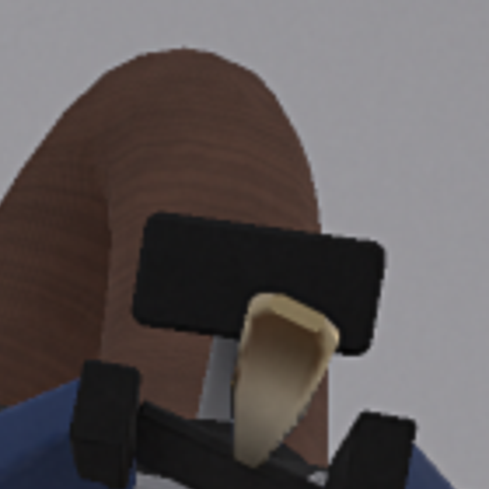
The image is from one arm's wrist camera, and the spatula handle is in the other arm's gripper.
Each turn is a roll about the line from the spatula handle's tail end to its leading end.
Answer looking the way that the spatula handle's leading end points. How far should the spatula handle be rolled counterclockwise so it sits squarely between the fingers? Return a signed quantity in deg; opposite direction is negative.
-15.5
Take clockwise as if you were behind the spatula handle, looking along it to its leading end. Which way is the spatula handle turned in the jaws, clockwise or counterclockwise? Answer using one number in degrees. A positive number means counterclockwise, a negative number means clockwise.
15.5
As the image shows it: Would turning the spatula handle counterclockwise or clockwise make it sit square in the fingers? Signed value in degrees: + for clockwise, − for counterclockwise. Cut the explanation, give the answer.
-15.5
